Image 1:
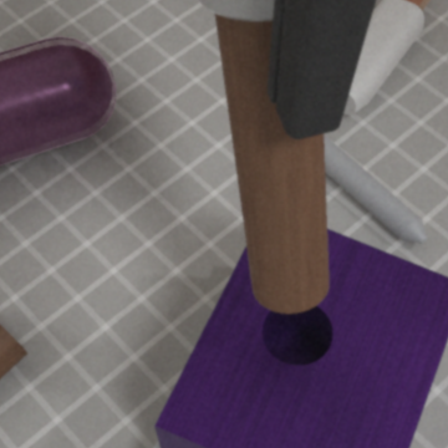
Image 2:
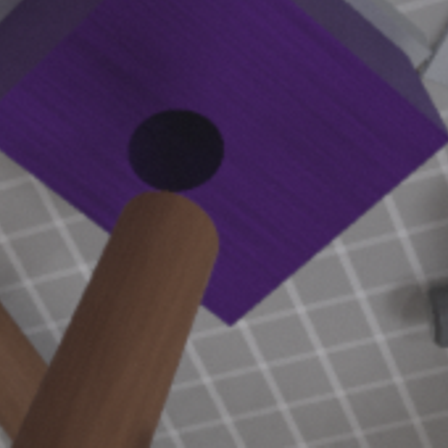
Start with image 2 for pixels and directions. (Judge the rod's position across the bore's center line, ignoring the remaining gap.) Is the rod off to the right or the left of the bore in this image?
The left
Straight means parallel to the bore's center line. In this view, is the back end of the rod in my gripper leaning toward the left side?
Yes
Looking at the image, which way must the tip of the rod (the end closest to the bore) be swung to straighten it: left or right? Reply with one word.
left
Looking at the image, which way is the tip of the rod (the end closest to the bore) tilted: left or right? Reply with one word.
right
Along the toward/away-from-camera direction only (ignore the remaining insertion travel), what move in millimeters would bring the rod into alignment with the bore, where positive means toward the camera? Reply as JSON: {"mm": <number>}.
{"mm": 1.4}
